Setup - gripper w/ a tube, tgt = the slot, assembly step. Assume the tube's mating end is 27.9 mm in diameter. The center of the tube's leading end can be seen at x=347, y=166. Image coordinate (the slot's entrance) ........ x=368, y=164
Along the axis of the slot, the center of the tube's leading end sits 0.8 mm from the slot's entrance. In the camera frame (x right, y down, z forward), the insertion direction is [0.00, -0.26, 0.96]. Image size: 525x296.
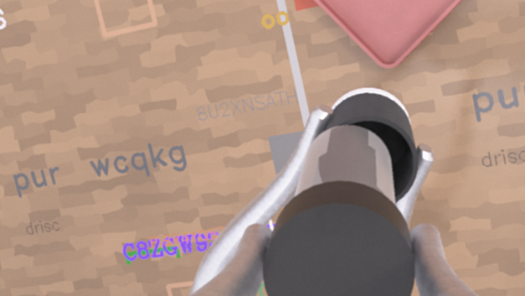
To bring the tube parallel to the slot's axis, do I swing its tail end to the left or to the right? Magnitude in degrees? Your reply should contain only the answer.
0°
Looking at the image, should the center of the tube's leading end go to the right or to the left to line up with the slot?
Right
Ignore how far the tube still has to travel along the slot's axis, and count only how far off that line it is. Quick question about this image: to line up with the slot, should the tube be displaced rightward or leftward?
It should be displaced rightward.
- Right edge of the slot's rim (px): x=413, y=166
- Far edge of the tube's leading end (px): x=346, y=202
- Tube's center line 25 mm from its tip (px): x=345, y=194
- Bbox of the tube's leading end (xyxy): [309, 128, 386, 202]
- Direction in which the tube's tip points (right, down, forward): [0.00, -0.26, 0.96]
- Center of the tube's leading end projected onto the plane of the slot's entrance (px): x=348, y=165
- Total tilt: 0°
